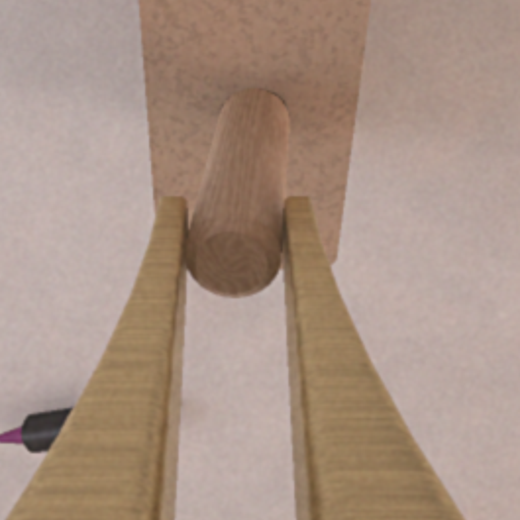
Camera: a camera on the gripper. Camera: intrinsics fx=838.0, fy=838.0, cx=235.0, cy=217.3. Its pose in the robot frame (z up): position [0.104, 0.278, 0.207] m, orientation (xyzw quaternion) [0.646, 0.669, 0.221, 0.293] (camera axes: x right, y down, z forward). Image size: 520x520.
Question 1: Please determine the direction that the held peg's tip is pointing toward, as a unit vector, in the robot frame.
[0.26, -0.03, -0.97]

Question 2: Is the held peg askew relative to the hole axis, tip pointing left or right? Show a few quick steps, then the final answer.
Tip at (254, 118)
50 mm back along its center line: (236, 232)
If it were straight, that would be at (259, 297)
The difference has a component of 20.9 px left
At about 6.21 px/mm, that's 20.9 / 6.21 = 3.4 mm
Its rear end leans asin(3.4 / 50) = 4° that way, so its tip points right
Answer: Right

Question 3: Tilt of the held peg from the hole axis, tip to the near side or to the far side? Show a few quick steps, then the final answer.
If it were straight, the held peg would be seen about 36° from end-on
It's seen about 21° from end-on
Its rear end leans 36 - 21 = 15° to the near side, so its tip points to the far side
Answer: Far side

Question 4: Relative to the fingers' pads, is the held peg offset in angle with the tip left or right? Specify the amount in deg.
Right, 4°

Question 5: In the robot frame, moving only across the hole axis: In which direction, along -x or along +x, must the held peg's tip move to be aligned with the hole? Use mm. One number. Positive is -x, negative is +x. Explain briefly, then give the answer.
Move right ≈ -0.1 mm, along [-0.03, 0.99, -0.11]
Move to the far side ≈ 2.2 mm, along [1.00, 0.03, -0.01]
x: -0.1 × -0.03 + 2.2 × 1.0 = 2.2 mm
Answer: -2.2

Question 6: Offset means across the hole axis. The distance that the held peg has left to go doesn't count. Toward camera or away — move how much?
2.2 mm away from the camera.

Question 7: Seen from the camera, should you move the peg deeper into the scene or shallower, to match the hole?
Deeper
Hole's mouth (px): (254, 117)
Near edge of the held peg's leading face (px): (254, 94)
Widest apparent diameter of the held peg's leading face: 50 px
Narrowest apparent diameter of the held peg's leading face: 47 px
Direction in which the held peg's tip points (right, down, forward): [0.08, -0.46, 0.88]
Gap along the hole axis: 3.4 mm
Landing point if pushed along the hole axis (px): (254, 109)
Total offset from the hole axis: 2.2 mm
